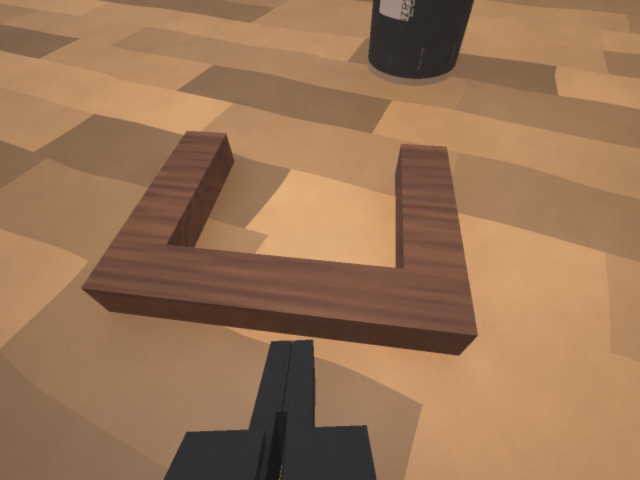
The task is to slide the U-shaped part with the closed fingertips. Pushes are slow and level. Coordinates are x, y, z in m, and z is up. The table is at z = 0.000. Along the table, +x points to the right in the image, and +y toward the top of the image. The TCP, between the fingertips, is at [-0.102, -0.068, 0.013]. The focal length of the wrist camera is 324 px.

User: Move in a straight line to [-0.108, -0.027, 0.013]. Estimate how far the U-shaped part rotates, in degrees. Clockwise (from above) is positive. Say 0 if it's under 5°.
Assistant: 0

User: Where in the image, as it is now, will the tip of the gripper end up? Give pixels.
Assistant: [284, 254]

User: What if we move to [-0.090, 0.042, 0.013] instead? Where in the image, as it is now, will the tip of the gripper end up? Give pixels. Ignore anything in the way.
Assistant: [326, 147]

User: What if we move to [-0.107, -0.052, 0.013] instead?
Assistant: [281, 314]

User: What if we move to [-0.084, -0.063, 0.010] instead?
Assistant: [348, 349]
